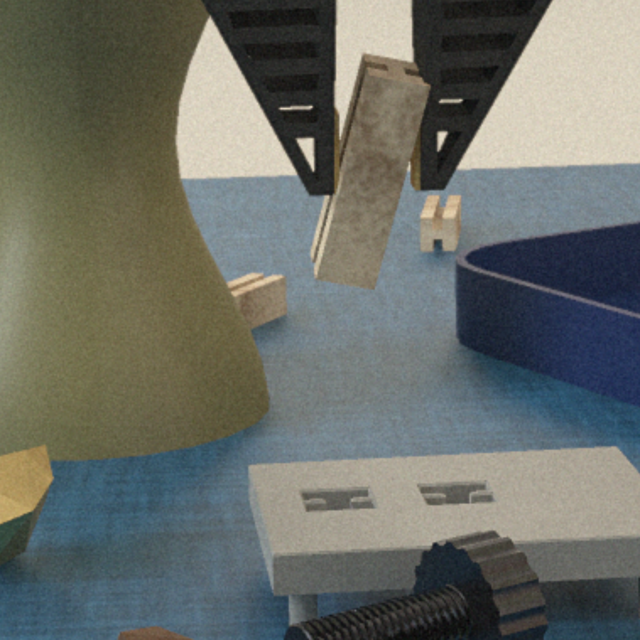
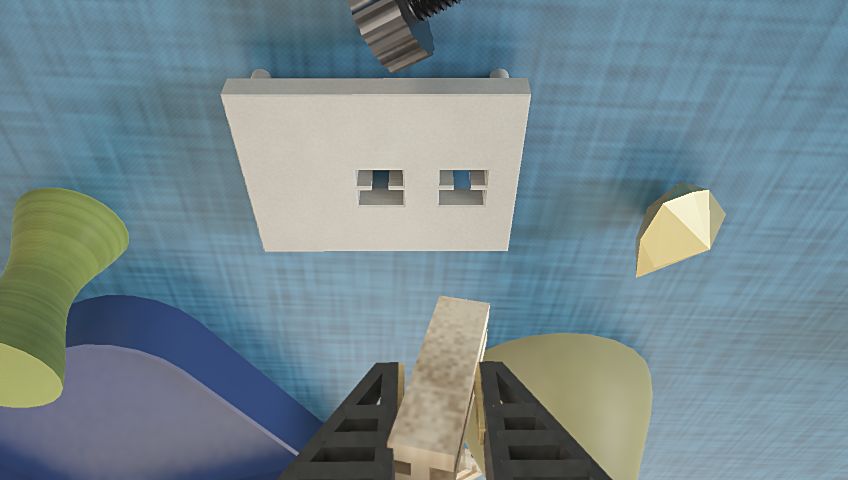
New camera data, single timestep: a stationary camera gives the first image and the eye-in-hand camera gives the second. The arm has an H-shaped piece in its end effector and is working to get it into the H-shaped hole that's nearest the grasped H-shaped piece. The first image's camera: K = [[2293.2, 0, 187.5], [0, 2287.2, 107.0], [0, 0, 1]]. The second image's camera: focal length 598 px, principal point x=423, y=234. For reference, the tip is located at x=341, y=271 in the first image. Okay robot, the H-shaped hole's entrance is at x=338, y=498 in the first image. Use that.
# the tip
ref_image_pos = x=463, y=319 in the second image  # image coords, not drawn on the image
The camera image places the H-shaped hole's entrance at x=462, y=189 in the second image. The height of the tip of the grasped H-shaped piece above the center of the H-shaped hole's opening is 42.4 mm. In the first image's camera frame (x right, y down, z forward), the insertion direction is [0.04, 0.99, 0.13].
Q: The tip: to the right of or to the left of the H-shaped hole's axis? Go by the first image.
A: right

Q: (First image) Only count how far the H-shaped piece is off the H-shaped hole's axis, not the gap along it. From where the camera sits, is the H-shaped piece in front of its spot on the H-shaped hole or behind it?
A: behind

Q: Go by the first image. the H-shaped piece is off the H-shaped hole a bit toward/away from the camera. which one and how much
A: away, 0.6 mm

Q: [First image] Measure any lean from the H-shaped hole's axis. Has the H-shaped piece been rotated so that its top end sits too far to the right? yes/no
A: yes

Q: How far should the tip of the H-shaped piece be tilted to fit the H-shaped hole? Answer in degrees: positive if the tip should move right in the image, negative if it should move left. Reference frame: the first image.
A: +15°

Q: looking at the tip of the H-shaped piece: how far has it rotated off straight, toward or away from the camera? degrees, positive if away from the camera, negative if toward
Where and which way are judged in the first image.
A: +14°

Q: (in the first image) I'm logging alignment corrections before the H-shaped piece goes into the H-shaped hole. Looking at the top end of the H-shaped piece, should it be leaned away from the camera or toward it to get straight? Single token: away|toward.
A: away

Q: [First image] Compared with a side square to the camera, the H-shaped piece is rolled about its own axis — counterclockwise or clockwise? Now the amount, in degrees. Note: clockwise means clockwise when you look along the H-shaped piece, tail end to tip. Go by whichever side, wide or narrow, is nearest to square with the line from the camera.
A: 12° counterclockwise
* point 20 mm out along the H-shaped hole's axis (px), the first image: x=335, y=392
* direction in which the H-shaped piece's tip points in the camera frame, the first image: [-0.21, 0.91, 0.37]
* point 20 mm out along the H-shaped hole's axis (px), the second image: x=466, y=243
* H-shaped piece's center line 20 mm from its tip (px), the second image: x=444, y=383
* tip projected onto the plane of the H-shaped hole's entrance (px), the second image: x=455, y=190
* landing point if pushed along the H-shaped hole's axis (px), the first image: x=348, y=497

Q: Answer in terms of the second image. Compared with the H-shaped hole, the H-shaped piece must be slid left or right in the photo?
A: Right

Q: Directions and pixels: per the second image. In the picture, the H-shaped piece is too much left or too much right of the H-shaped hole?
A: Too much left
